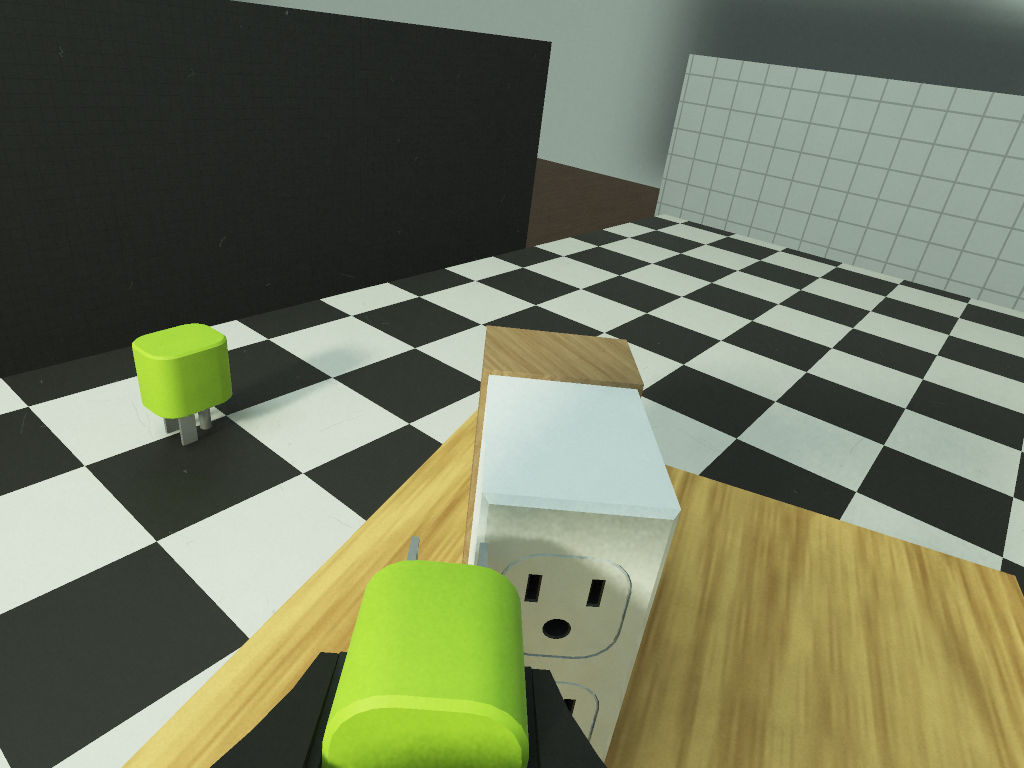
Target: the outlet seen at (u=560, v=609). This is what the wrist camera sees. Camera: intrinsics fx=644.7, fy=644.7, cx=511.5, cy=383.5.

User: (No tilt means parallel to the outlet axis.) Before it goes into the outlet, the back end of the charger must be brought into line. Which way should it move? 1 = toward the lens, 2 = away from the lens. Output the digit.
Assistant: 2

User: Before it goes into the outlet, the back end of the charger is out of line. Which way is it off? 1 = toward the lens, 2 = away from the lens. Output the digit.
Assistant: 1

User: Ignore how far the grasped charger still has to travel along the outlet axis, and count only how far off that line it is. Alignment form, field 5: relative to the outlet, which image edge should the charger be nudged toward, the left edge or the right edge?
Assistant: Right edge

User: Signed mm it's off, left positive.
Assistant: 22.7 mm

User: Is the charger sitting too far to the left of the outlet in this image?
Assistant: Yes

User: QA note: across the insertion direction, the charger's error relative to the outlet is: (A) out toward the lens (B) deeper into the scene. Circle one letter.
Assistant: A
